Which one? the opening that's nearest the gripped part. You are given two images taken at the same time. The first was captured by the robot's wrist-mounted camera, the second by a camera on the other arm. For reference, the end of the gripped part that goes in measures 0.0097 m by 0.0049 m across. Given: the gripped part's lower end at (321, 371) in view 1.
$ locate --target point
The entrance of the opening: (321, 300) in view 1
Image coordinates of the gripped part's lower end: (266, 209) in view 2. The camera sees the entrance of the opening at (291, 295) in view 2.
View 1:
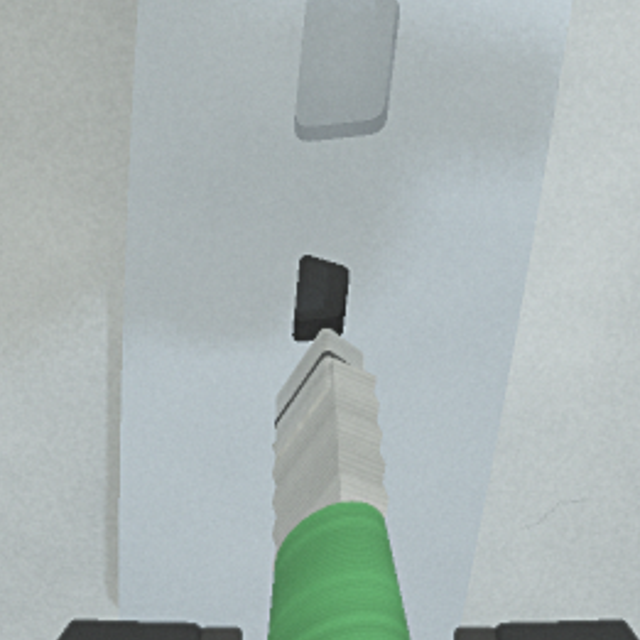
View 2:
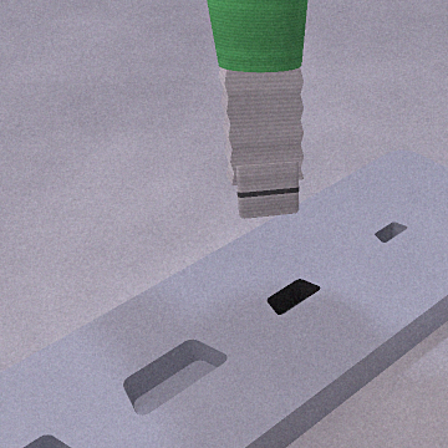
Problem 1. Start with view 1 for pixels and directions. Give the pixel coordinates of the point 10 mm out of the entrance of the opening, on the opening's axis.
(320, 342)
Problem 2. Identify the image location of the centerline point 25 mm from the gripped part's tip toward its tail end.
(331, 579)
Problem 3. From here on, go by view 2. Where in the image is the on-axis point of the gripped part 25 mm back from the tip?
(259, 42)
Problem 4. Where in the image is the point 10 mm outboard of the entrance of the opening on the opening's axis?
(284, 252)
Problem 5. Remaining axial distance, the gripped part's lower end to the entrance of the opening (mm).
19.9 mm
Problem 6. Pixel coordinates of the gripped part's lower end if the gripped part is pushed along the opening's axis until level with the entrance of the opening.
(284, 300)
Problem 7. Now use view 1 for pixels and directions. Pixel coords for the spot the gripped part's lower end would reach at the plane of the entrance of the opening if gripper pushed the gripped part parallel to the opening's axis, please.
(321, 285)
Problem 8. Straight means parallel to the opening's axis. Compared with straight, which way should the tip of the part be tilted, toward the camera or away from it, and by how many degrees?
Away from the camera, 11.6°
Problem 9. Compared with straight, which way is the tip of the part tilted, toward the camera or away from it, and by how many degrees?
Toward the camera, 11.6°
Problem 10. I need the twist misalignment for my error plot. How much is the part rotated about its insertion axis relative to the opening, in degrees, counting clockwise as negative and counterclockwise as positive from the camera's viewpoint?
-23.3°
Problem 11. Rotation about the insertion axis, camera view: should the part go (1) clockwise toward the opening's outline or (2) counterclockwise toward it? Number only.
2
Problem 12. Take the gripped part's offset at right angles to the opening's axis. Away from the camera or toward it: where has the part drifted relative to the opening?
Toward it
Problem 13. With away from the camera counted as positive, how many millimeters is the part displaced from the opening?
-1.8 mm
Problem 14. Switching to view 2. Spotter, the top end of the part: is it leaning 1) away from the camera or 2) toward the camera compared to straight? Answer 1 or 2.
1
